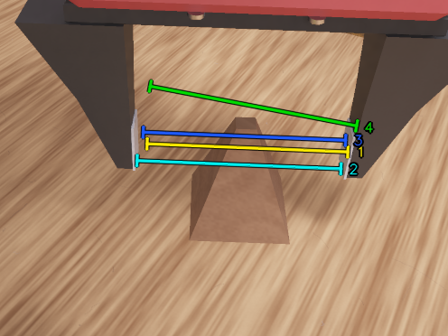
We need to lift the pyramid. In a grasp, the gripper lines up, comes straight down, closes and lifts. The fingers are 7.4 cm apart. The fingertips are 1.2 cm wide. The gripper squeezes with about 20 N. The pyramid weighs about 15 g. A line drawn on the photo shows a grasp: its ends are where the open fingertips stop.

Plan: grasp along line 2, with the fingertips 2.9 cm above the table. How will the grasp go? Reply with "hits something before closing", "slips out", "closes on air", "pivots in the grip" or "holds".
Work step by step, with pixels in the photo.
Open fingertips: (137, 160) and (340, 168)
Way in: clear.
The fingers overlap it by 1.3 cm from their tips.
Width at the pads: 1.6 cm
Once gripped, the pads press on it about 20° from head-on.
Weight: about 15 g
Center of mass: (240, 183), 0.5 cm horizontally from the middle of where it's gripped
The pads can hold that.
Answer: holds
